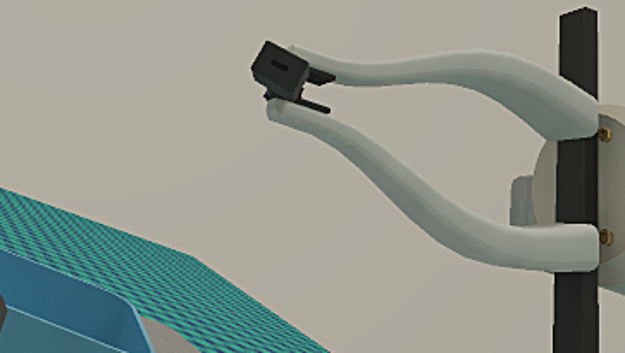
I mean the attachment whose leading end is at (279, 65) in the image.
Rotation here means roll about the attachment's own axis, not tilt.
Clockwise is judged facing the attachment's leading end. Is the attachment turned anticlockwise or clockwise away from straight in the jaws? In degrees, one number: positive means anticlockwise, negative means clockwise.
-18

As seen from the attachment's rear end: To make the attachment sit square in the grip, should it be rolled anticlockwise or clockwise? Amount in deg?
clockwise, 18°

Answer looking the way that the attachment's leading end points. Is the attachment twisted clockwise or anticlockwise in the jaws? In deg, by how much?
anticlockwise, 18°

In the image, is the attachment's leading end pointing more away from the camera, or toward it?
toward
